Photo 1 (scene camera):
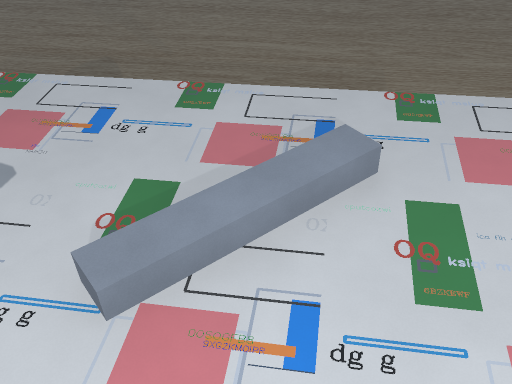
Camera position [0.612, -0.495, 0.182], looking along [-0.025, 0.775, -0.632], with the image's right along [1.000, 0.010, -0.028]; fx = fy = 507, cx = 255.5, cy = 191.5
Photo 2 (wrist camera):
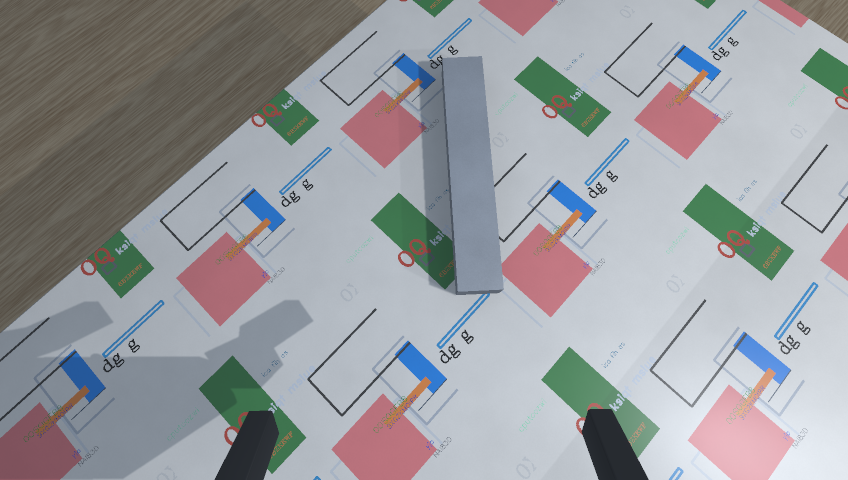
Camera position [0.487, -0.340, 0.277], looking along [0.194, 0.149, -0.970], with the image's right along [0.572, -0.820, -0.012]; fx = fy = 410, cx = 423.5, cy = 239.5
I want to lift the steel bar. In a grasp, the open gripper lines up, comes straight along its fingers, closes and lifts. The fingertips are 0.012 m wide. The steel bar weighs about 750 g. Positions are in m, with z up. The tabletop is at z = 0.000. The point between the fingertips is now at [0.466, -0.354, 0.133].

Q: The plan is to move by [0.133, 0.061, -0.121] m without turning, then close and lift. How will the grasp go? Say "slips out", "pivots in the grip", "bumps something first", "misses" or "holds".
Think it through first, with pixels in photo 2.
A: Open fingertips: [394, 167] and [539, 166]
Their height above the table: 0.012 m
Way in: clear.
The fingers overlap it by 0.016 m from their tips.
Width at the pads: 0.029 m
Once gripped, the pads press on it head-on.
Weight: about 750 g
Center of mass: [469, 170]
The pads can hold that.
Answer: holds
